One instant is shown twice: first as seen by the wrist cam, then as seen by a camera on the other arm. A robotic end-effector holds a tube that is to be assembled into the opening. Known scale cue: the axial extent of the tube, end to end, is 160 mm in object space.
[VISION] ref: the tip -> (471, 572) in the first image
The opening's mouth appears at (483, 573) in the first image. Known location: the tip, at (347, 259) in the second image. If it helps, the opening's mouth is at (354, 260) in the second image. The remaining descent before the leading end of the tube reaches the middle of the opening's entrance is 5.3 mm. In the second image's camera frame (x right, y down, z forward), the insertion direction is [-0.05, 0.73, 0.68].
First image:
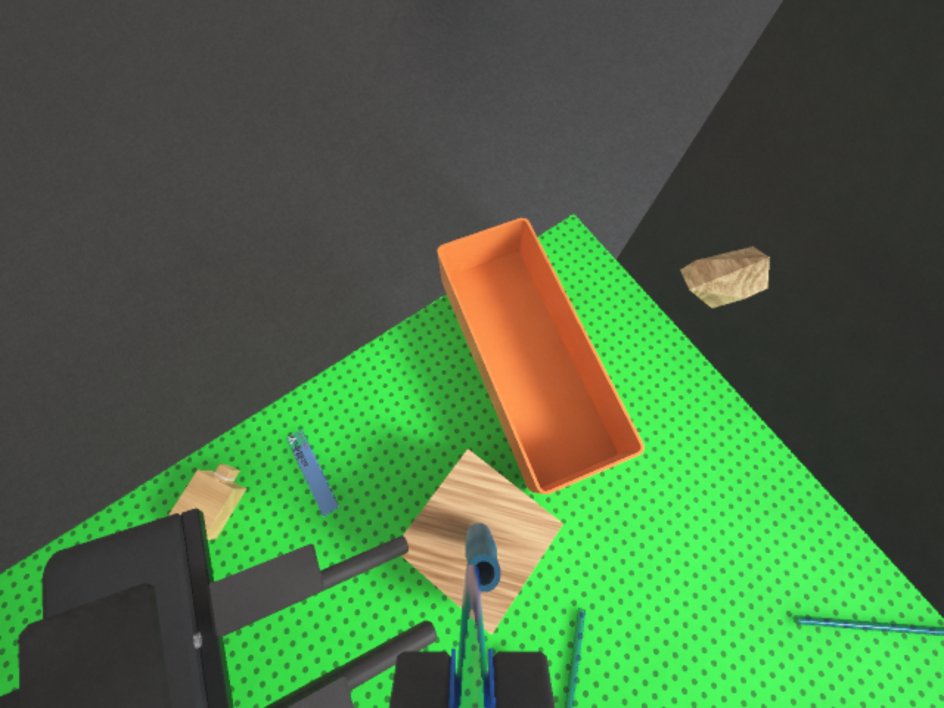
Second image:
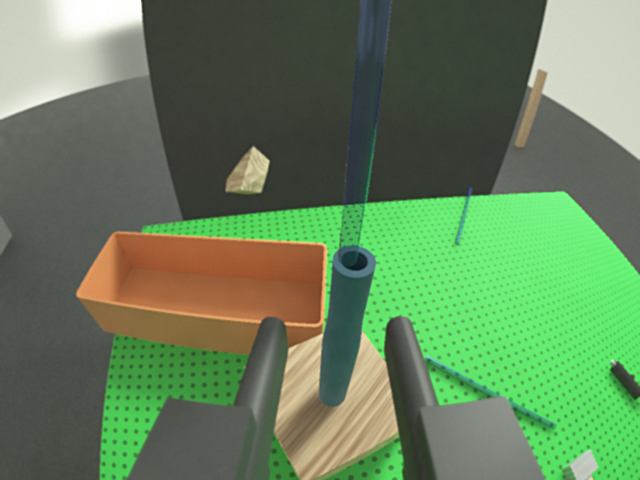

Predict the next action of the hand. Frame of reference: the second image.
Move the tube 2.5 mm right and 4.9 mm to the far side. Then push it straight in.
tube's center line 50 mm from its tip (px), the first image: (471, 604)
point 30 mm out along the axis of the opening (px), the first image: (486, 589)
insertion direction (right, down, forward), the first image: [0.00, 0.30, 0.95]
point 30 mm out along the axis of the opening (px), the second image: (364, 189)
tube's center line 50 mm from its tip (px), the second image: (364, 112)
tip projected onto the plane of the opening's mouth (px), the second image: (345, 269)
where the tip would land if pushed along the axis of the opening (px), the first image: (471, 570)
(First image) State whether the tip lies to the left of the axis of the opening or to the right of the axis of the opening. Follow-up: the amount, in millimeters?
left, 5.4 mm
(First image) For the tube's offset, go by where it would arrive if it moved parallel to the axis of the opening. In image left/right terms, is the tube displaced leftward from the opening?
Yes
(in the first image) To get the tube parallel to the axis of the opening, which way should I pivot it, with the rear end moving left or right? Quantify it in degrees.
0°
